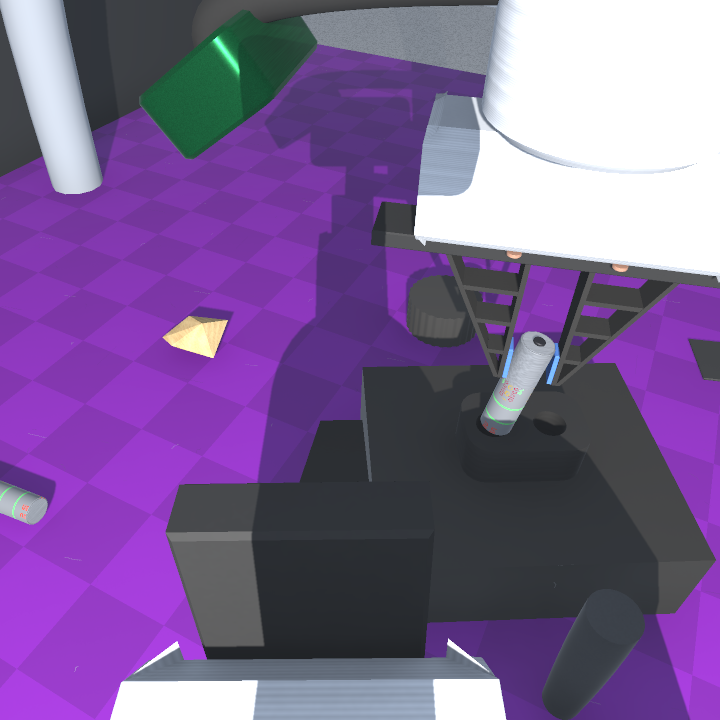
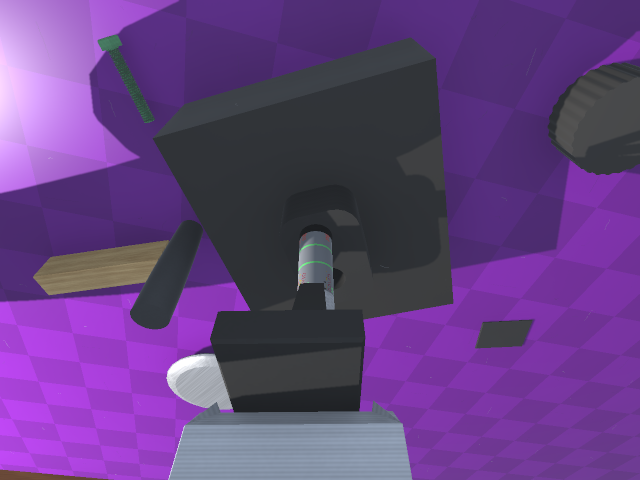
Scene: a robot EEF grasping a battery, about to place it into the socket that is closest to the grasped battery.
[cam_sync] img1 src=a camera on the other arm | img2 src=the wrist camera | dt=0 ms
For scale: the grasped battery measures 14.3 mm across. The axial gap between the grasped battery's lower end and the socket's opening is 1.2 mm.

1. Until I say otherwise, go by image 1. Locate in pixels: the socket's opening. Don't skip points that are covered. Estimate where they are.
(492, 424)
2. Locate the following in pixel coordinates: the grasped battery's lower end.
(495, 423)
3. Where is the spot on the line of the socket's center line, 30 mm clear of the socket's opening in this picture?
(504, 376)
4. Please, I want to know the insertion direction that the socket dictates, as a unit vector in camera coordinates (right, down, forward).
[-0.02, 0.74, 0.68]
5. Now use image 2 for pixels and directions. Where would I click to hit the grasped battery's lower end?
(315, 241)
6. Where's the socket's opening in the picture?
(315, 237)
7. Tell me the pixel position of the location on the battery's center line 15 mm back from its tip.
(315, 268)
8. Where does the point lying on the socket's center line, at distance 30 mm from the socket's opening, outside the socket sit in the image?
(315, 285)
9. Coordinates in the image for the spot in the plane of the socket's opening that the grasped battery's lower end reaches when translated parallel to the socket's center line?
(315, 240)
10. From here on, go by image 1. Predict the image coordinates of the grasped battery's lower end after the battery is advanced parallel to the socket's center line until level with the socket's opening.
(495, 425)
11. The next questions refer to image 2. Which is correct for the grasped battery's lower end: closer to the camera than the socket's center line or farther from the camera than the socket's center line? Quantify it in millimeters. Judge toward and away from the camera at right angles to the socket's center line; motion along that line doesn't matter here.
1.2 mm farther
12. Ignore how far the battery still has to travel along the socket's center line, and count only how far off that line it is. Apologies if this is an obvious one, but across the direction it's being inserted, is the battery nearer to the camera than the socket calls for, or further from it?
further
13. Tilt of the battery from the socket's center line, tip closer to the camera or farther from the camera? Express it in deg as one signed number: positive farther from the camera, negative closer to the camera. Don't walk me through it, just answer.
-10
